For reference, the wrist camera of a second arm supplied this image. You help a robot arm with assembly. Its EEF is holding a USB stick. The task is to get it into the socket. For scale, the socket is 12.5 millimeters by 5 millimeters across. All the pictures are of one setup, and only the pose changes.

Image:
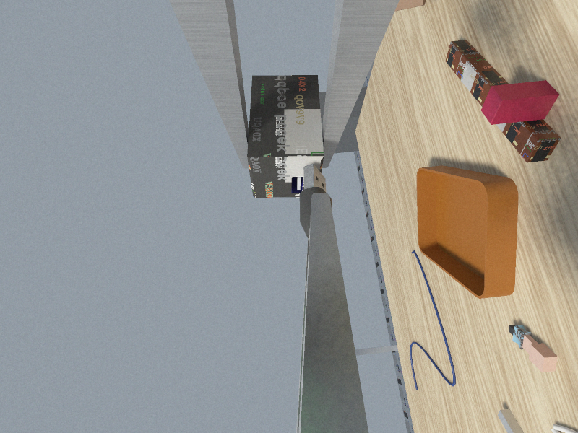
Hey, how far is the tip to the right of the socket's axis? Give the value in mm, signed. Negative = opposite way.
7.9
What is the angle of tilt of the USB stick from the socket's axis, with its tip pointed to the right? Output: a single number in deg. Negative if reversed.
1
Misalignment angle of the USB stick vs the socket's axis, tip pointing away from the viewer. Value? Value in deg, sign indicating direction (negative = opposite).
-1
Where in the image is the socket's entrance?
(297, 185)
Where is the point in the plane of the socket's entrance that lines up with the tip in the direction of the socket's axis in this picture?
(314, 170)

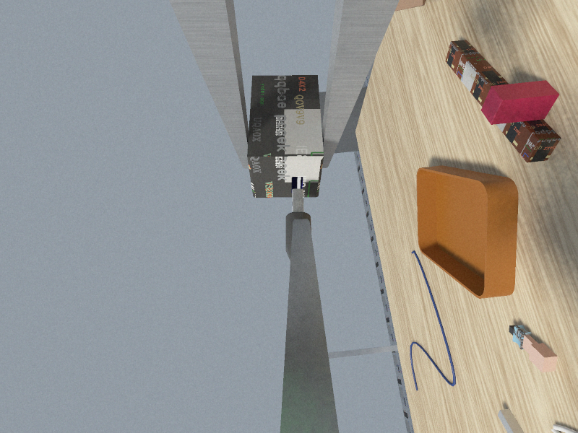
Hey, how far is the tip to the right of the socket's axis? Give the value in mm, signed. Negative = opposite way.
0.0
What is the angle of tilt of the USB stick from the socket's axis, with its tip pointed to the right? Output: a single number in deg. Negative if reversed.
0
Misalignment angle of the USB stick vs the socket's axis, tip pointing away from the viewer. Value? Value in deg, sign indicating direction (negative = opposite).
0
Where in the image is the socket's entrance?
(297, 185)
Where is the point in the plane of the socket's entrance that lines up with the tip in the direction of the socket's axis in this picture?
(297, 185)

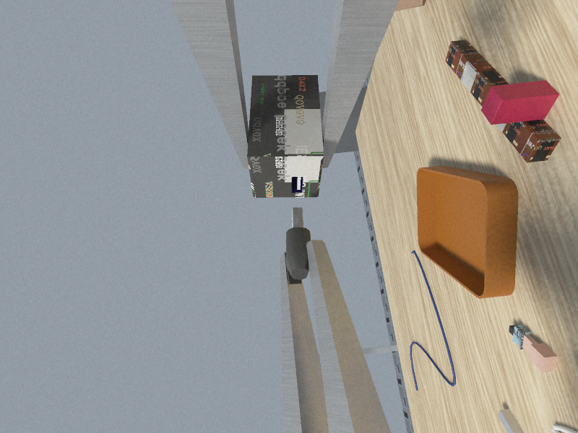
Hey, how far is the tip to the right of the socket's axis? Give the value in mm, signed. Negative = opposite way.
-0.4
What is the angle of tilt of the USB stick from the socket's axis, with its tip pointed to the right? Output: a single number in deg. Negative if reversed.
-1
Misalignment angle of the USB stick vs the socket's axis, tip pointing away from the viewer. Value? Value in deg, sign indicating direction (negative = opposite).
10
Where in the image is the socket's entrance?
(297, 185)
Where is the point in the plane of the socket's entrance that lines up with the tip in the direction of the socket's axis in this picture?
(296, 197)

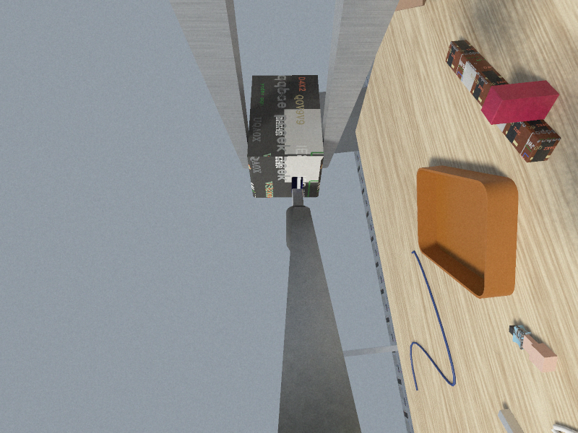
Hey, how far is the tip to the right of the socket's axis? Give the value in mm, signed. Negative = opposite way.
-0.1
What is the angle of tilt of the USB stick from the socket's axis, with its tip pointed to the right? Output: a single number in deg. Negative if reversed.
-1
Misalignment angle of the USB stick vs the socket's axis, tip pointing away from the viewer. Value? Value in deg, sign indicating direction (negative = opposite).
16
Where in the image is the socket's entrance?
(297, 185)
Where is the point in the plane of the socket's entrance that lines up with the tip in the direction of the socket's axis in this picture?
(297, 190)

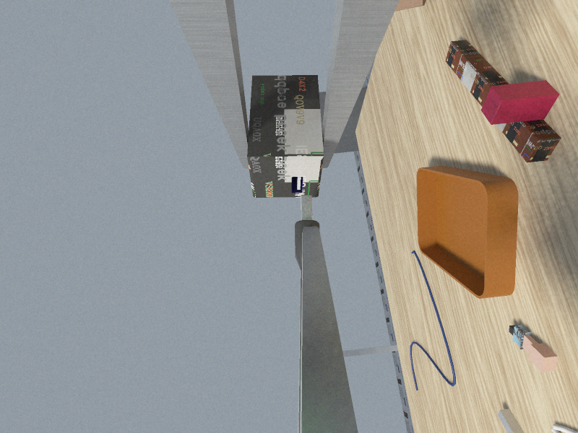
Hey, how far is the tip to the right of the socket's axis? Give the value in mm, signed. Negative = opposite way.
3.8
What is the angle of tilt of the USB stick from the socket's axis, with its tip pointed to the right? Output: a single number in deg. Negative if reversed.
0
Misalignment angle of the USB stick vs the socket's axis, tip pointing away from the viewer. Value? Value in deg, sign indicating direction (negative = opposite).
-6
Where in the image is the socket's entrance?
(297, 185)
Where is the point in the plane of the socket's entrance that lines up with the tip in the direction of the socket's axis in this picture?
(305, 187)

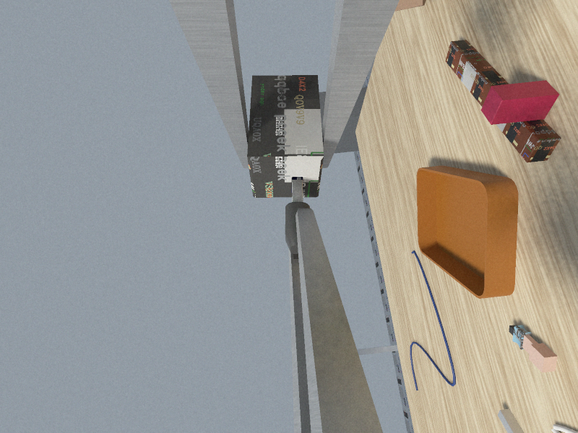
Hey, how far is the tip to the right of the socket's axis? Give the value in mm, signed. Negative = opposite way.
-0.1
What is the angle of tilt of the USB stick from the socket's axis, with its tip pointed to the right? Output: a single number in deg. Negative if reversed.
0
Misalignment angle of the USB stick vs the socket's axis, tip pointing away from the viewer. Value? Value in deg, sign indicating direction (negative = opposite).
0
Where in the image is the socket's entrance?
(297, 185)
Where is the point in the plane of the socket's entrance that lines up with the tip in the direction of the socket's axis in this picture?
(296, 185)

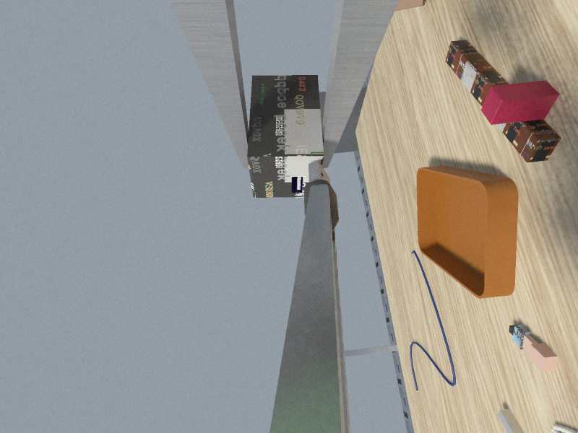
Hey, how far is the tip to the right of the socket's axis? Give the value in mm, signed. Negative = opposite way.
9.9
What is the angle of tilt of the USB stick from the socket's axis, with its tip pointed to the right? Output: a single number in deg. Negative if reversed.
1
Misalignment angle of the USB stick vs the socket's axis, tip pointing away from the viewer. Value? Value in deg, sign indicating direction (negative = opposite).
11
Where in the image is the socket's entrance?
(297, 185)
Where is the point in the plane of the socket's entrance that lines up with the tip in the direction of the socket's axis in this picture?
(319, 168)

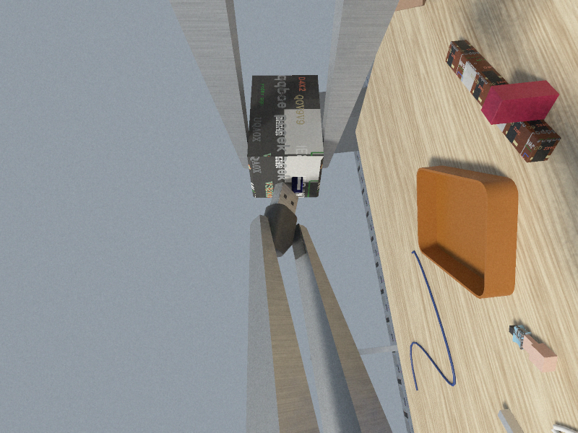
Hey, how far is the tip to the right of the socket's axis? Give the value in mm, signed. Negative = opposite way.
-4.4
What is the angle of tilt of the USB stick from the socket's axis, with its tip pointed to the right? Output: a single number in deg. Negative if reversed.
11
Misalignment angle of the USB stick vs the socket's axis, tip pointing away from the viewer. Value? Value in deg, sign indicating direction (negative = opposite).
3
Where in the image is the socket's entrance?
(297, 185)
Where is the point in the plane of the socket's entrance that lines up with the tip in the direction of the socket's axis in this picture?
(287, 183)
